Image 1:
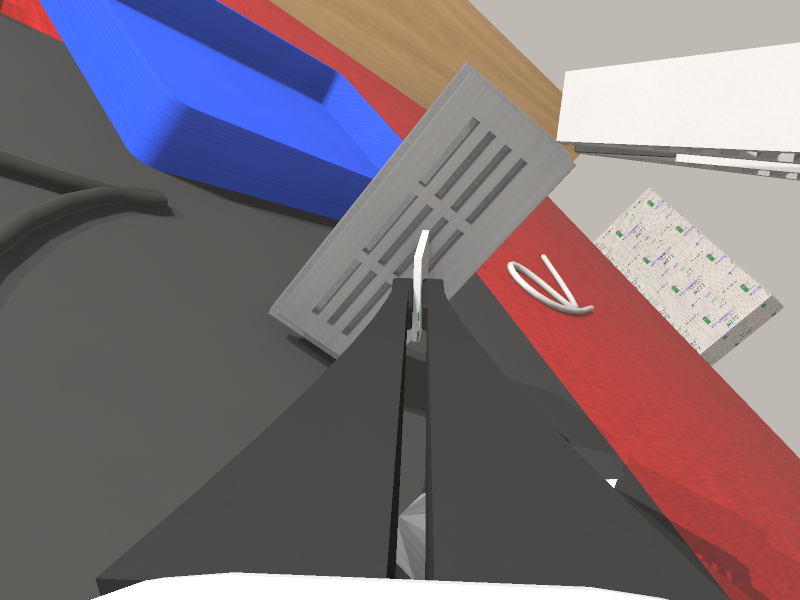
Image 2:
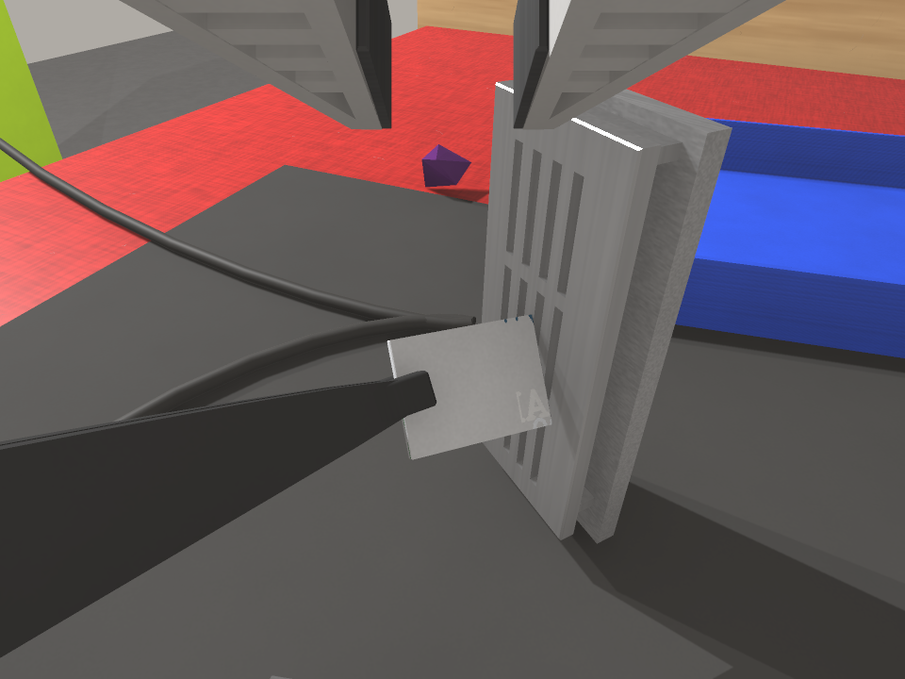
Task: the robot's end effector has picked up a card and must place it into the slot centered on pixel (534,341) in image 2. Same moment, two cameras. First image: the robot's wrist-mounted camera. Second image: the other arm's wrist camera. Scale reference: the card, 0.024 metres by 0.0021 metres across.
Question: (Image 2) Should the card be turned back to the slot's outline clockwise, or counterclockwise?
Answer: clockwise
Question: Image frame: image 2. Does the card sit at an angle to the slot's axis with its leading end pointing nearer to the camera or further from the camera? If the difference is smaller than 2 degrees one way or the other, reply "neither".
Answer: nearer
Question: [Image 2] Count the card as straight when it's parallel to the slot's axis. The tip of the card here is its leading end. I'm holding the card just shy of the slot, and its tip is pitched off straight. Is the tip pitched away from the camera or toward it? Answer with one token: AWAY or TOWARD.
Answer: TOWARD
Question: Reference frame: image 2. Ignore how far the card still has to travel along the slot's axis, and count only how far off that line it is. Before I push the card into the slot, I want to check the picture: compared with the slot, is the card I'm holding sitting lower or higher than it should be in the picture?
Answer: lower
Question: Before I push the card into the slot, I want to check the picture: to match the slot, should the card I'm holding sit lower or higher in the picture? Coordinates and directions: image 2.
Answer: higher
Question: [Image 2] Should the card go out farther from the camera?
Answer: Yes
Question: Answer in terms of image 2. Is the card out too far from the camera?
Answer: No
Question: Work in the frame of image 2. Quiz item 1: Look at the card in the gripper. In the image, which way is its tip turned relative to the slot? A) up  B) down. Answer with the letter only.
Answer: B
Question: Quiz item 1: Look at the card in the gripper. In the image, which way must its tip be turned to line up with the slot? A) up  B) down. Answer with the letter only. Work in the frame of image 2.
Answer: A
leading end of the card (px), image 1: (424, 267)
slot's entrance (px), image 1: (420, 248)
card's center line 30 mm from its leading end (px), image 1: (417, 298)
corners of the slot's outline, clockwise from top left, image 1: (442, 216), (449, 221), (399, 278), (392, 273)
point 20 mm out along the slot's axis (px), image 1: (419, 273)
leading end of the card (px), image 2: (540, 369)
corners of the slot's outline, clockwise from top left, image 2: (537, 291), (544, 297), (532, 387), (526, 380)
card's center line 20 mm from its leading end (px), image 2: (454, 387)
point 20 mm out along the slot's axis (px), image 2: (455, 368)
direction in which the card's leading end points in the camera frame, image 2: [0.93, -0.18, 0.33]
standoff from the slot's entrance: 1 mm
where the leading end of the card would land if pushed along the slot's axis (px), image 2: (546, 367)
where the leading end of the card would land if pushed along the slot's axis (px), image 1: (424, 265)
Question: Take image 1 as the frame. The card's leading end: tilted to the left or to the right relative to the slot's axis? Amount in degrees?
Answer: right, 4 degrees
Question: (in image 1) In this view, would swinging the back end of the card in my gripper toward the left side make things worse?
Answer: Yes
